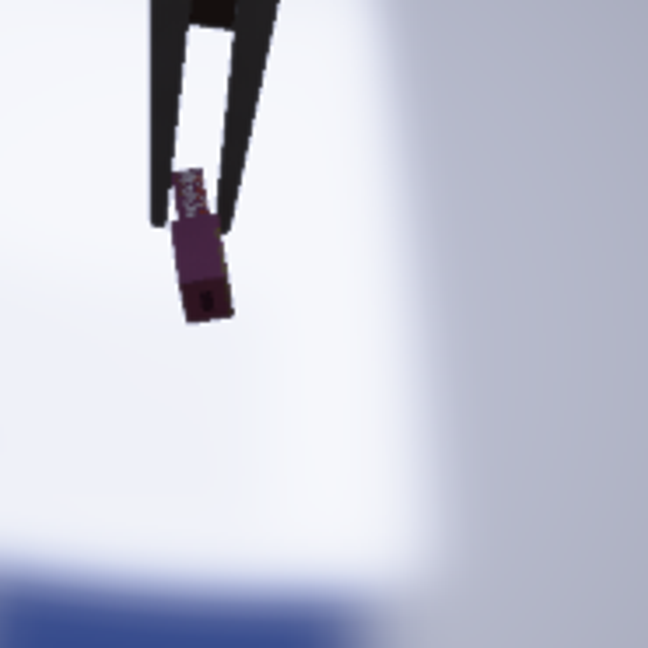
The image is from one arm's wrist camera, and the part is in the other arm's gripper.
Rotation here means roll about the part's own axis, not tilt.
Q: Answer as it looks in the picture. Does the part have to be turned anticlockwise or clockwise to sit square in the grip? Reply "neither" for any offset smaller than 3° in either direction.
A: Clockwise
